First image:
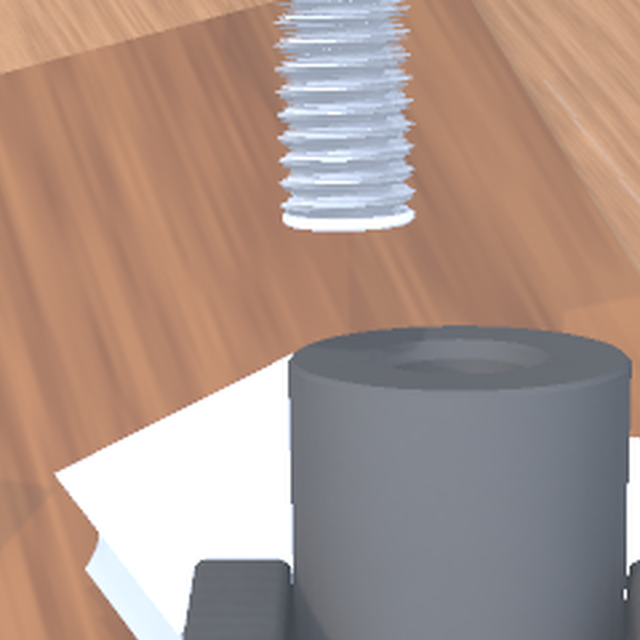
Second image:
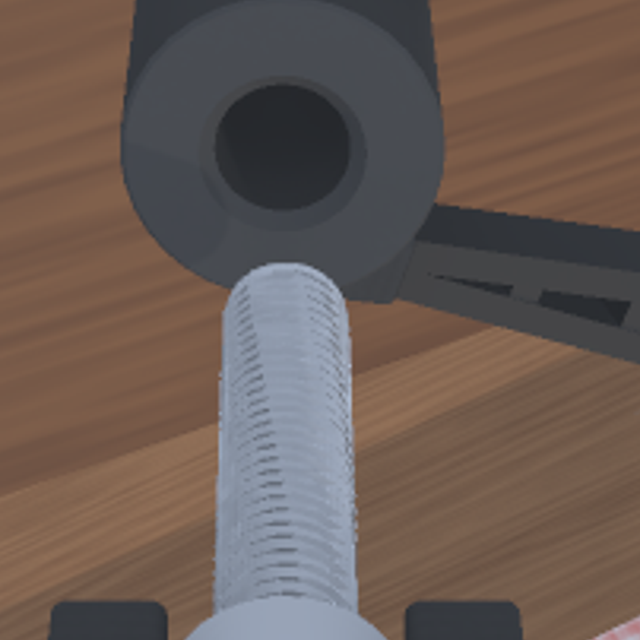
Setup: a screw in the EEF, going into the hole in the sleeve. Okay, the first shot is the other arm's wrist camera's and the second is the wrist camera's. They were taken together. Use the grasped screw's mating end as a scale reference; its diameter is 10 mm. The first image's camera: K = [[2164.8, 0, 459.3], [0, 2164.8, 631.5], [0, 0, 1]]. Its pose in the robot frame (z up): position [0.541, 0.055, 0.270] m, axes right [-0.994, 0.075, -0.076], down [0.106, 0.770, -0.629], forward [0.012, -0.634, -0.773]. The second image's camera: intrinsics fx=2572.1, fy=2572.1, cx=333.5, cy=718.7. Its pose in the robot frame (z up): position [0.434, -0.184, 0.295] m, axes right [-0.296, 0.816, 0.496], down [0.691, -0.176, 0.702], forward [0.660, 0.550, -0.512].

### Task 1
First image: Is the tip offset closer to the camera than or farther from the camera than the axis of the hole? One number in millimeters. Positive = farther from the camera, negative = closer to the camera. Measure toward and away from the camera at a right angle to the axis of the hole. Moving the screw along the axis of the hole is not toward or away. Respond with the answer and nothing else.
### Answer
-2.7
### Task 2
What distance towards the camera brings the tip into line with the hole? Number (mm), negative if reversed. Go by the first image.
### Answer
-2.7
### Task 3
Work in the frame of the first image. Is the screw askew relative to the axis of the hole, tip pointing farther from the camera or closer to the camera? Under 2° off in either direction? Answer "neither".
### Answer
neither
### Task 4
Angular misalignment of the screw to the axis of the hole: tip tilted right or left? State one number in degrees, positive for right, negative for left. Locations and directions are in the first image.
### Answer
1
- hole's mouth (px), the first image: (459, 355)
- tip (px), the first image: (348, 221)
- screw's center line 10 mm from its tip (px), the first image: (343, 81)
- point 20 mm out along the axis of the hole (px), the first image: (459, 85)
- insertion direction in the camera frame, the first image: [0.00, 0.95, 0.32]
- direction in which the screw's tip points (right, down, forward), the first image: [0.02, 0.95, 0.32]
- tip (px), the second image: (286, 314)
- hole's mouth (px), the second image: (282, 155)
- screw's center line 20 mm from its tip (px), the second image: (286, 452)
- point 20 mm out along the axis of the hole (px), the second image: (282, 273)
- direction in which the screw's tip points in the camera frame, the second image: [-0.01, -0.63, 0.78]
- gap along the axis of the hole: 10.5 mm
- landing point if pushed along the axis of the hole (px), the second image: (285, 252)
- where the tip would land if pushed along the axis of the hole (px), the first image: (350, 363)
